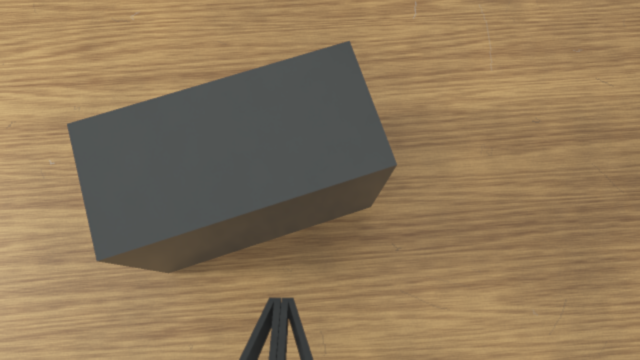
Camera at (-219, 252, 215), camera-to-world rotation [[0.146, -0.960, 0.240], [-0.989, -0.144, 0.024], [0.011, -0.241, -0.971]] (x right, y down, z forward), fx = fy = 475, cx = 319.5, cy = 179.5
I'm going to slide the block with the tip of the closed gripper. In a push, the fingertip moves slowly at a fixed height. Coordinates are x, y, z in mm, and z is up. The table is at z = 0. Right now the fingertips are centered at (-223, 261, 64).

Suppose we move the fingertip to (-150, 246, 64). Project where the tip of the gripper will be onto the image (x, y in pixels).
(360, 94)

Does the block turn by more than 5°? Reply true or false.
true
